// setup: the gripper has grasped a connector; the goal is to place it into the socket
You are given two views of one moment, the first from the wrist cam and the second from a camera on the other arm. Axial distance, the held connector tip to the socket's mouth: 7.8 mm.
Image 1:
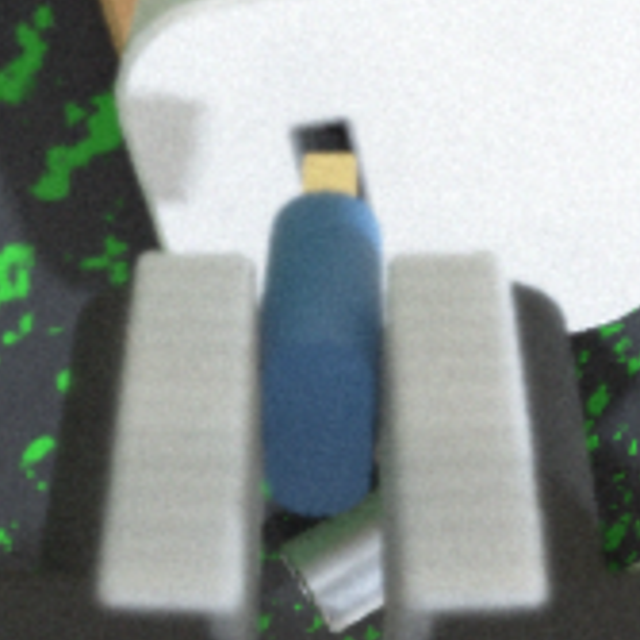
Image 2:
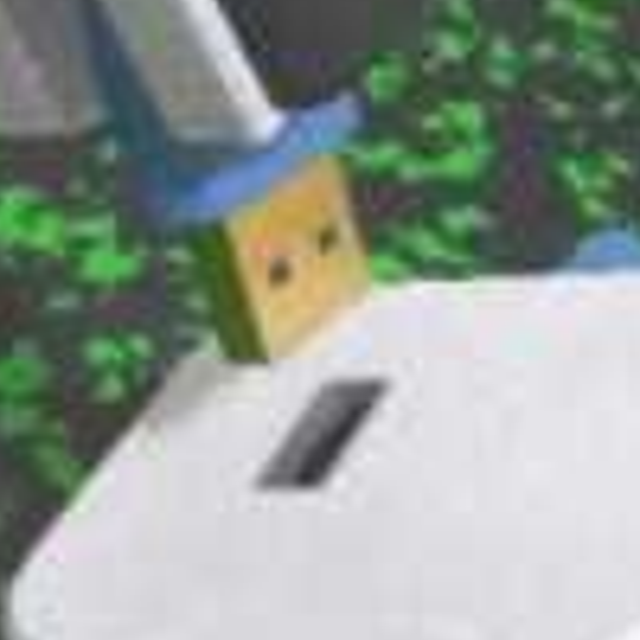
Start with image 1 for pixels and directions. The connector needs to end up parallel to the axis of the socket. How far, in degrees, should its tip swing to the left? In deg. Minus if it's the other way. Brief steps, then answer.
Tip at [329, 213]
30 mm back along its center line: [317, 429]
If it were straight, that would be at [332, 466]
The difference has a component of 14.4 px to the left
At about 14.26 px/mm, that's 14.4 / 14.26 = 1.0 mm
Its rear end leans asin(1.0 / 30) = 2° that way, so its tip points to the right
Answer: 2

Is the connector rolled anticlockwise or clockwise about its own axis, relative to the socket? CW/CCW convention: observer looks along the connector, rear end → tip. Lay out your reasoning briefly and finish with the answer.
Across its tip, its midline runs from [304, 213] to [355, 213]
Matched to the socket, that would run from [305, 217] to [354, 209]
So it's rolled about 12° clockwise
Answer: clockwise

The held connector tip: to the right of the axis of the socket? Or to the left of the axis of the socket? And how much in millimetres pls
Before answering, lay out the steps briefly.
Tip at [329, 213], socket at [333, 179]
Gap along the axis ≈ 7.8 mm
Pushed straight in, it lands at [329, 162]
Its miss has a component of 3.5 px to the left
Scale that way ≈ 10.67 px/mm
Offset = 3.5 / 10.67 = 0.3 mm
Answer: left, 0.3 mm

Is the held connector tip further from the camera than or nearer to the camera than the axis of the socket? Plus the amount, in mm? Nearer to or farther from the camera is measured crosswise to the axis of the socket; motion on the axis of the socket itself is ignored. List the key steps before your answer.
Image 1: tip at [329, 213], socket at [333, 179]
Image 2: tip at [301, 327], socket at [323, 434]
Let g be the gap along the axis, d the offset away from image 1's camera, and s the offset to the right in image 1
s ≈ -0.3 mm
In image 1 it looks 3.0 mm out along the axis: 0.58 g + 0.81 d = 3.0
In image 2 it looks 7.5 mm out along the axis: 0.86 g - 0.35 d - 0.38 s = 7.5
Solving: g = 7.8 mm, d = -1.9 mm
Answer: nearer, 1.9 mm

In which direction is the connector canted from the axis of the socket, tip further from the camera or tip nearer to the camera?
further

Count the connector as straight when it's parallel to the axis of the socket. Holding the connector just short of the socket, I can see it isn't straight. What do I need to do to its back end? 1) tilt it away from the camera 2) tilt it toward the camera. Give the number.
1
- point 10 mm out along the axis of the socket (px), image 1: [334, 245]
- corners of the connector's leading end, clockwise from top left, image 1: [304, 153], [356, 153], [354, 271], [304, 270]
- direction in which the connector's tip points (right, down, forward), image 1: [0.06, -0.35, 0.94]
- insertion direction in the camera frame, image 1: [0.02, -0.46, 0.89]
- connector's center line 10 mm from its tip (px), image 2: [261, 198]
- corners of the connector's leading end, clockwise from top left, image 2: [223, 365], [328, 288], [375, 290], [271, 370]
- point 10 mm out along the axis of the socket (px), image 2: [279, 318]
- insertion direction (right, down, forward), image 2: [0.36, 0.84, 0.41]
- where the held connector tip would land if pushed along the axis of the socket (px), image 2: [335, 417]
